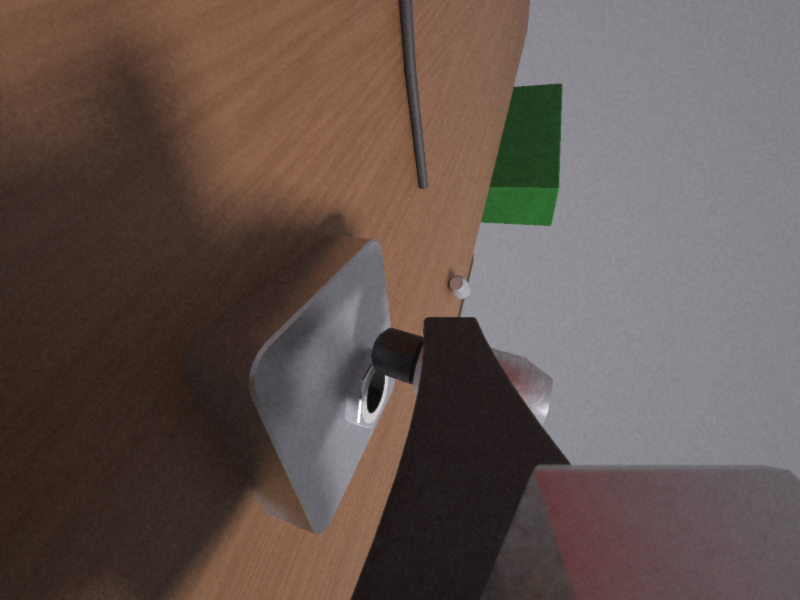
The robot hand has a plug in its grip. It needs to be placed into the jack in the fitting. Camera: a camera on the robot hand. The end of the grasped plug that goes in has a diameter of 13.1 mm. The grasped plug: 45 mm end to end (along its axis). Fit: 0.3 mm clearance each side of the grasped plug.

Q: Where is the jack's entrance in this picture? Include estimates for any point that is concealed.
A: [376, 390]
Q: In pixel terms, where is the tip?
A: [379, 348]
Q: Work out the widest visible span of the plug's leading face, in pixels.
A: 33 px
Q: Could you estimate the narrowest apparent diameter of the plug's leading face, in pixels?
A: 12 px
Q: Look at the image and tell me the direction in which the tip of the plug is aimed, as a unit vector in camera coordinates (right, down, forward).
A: [-0.91, -0.23, 0.34]
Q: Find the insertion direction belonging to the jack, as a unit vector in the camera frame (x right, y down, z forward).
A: [-0.94, -0.12, 0.32]
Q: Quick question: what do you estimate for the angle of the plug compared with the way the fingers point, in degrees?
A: 66 degrees
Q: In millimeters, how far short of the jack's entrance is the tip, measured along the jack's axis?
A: 1.9 mm
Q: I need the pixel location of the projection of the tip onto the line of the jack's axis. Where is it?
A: [381, 391]
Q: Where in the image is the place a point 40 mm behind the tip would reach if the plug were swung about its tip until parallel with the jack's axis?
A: [529, 376]
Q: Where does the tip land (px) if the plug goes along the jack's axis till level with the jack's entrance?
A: [372, 346]
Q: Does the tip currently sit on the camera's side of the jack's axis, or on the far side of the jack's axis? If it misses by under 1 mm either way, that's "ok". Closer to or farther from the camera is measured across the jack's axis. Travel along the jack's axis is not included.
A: camera's side
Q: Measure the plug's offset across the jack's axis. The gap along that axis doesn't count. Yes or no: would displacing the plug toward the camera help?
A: No
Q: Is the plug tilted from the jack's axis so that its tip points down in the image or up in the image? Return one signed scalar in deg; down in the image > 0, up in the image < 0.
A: -7
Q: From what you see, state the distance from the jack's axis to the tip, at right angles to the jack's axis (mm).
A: 15.7 mm
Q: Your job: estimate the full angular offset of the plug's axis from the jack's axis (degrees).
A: 7 degrees
